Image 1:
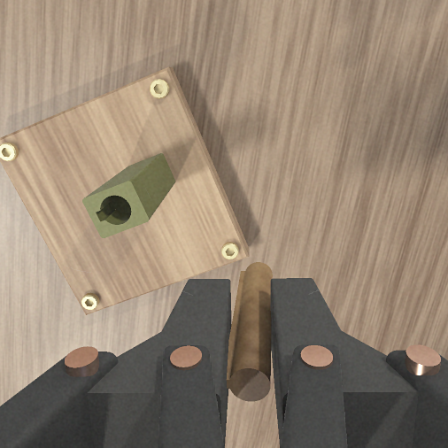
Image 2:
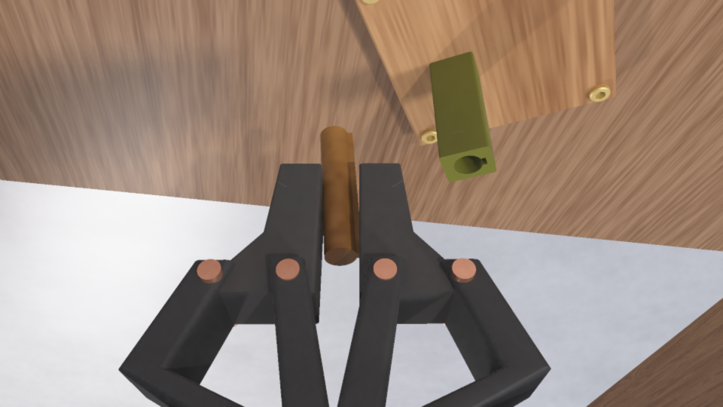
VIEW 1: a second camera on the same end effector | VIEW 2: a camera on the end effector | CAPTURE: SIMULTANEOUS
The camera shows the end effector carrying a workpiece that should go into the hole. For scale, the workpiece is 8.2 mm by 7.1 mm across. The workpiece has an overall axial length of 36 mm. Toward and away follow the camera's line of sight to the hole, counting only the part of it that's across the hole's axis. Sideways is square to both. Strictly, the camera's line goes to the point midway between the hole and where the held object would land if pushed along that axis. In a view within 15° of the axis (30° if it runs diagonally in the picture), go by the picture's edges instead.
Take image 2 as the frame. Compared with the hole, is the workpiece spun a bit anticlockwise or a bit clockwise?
clockwise
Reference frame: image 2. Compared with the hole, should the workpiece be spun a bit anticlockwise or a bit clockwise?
anticlockwise
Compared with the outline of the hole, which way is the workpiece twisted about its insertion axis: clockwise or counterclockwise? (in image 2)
It's twisted clockwise.
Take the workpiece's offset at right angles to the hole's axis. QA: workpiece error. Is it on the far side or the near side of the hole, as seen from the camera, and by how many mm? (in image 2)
Near side, 20 mm
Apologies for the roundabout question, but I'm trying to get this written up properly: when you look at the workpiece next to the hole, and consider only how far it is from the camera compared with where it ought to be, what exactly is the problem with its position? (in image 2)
It's too close to the camera
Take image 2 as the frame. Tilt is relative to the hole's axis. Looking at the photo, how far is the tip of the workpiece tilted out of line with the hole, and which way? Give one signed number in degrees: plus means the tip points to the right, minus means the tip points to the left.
-4°
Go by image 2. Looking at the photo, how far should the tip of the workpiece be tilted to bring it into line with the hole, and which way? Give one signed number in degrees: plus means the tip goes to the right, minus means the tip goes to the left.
4°
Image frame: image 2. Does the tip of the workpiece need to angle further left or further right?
Further right
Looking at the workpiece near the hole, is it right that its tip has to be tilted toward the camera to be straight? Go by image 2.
Yes
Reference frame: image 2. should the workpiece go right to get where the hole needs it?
yes
